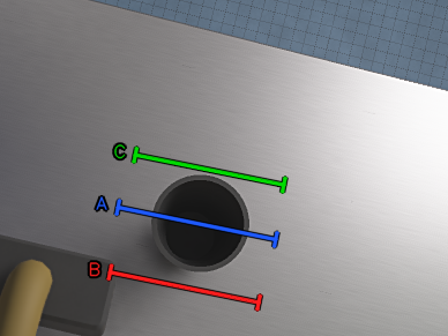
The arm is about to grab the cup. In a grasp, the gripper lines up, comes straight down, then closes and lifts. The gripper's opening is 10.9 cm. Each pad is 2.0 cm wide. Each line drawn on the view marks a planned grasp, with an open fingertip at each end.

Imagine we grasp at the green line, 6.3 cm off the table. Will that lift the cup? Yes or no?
No
